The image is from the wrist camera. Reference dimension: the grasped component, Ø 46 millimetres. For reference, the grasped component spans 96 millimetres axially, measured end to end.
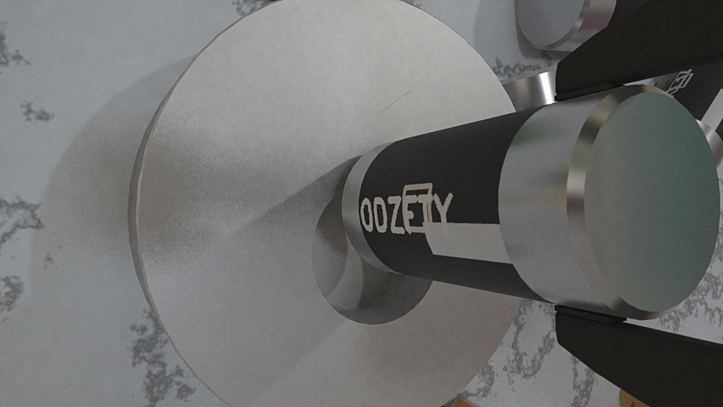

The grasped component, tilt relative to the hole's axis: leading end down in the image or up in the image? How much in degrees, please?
Down, 1 degree

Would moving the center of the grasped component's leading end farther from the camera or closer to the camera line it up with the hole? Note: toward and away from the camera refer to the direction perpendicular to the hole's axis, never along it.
Closer

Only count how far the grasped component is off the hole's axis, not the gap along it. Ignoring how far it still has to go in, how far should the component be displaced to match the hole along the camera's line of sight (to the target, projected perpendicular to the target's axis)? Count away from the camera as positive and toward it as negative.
-1.6 mm

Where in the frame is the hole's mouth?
(379, 250)

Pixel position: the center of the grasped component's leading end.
(397, 207)

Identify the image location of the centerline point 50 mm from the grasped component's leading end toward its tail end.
(494, 205)

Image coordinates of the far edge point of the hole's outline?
(439, 254)

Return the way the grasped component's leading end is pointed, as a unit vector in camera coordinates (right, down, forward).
[-0.46, 0.02, 0.89]

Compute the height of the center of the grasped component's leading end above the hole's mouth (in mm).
7.2 mm

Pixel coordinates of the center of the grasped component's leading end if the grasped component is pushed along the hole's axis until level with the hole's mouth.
(387, 207)

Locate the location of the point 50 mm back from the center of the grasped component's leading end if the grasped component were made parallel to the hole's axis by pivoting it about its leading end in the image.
(494, 208)
